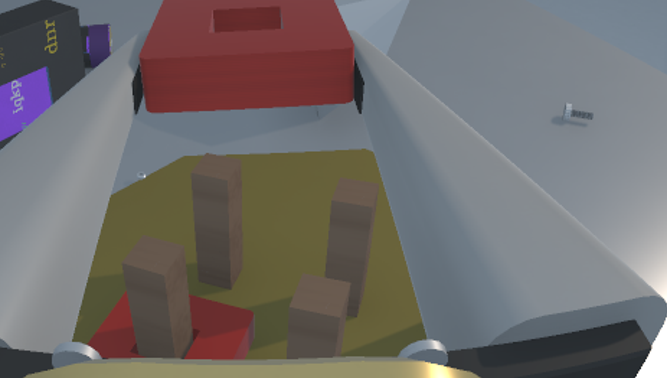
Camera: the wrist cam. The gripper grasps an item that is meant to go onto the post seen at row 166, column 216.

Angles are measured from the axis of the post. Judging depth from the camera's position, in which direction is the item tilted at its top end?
Away from the camera's position
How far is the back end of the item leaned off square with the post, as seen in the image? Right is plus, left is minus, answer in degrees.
-3°
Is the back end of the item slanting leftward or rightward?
It slants leftward.
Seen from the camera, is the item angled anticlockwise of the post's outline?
Yes
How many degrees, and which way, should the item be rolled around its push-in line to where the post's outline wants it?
19° clockwise.
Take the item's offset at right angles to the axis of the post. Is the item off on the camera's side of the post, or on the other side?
the camera's side
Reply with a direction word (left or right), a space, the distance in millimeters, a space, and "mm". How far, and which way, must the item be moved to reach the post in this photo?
left 11.2 mm
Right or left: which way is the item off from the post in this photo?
It's off to the right.
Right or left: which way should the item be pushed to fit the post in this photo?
It should be pushed to the left.
